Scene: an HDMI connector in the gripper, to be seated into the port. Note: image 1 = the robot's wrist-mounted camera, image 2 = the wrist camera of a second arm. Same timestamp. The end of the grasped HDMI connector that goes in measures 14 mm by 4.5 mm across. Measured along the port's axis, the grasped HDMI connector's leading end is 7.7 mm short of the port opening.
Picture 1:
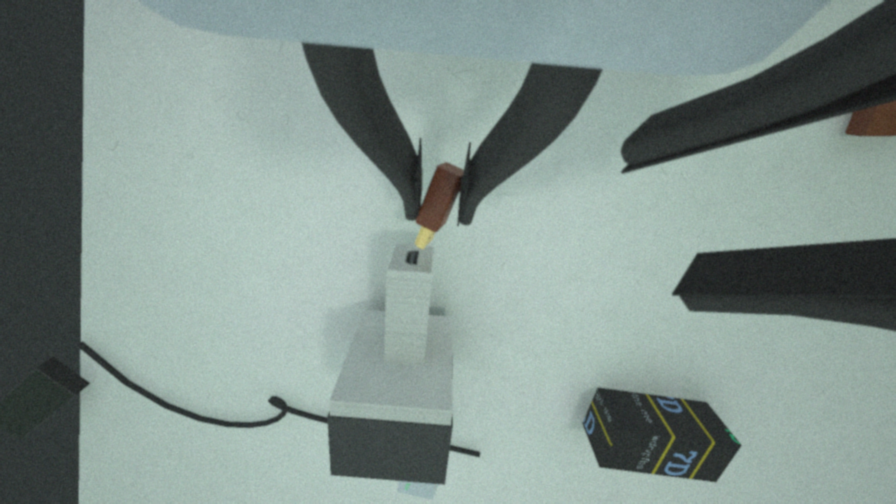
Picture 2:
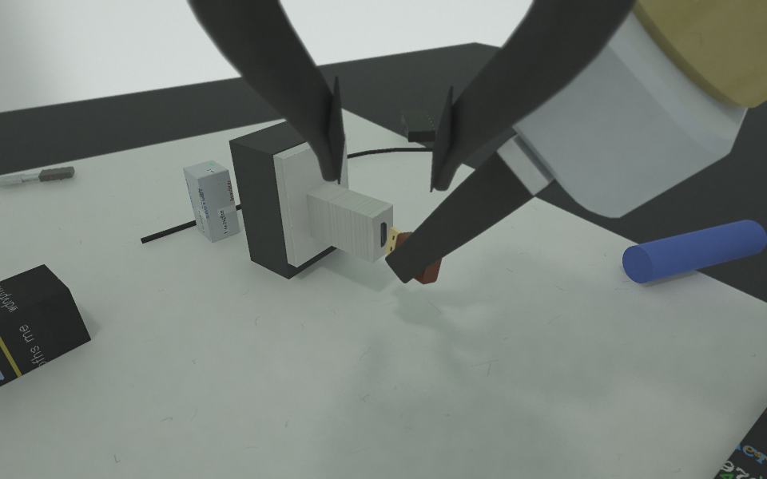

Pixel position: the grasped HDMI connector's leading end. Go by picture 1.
(422, 242)
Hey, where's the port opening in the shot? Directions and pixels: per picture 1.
(412, 257)
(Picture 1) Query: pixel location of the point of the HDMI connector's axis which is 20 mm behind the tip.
(440, 198)
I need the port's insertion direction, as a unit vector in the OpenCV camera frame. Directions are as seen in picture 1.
[-0.08, 0.90, 0.43]
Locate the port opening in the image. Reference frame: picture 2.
(383, 234)
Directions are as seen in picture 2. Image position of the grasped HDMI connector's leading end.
(390, 239)
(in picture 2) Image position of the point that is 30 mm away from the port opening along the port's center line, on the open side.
(432, 252)
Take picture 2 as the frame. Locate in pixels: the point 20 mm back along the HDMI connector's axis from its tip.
(415, 256)
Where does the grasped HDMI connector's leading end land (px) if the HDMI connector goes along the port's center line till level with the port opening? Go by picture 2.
(378, 234)
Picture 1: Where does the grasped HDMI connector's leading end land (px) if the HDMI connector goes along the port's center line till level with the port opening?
(421, 259)
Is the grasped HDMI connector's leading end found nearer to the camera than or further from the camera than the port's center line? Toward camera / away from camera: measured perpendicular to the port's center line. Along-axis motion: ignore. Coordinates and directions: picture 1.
nearer
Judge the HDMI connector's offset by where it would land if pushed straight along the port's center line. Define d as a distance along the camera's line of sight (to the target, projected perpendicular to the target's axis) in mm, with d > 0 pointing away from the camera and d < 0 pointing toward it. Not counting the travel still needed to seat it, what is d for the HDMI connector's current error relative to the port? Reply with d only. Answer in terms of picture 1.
-2
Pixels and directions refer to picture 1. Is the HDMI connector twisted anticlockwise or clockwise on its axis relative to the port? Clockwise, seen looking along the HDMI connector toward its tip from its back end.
clockwise
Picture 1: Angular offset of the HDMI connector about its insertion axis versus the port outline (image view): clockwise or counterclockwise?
clockwise
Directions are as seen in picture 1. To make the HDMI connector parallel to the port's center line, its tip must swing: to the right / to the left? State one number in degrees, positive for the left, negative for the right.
-17
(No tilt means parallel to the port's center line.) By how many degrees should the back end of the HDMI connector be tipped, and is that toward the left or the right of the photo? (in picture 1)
17°, toward the left.
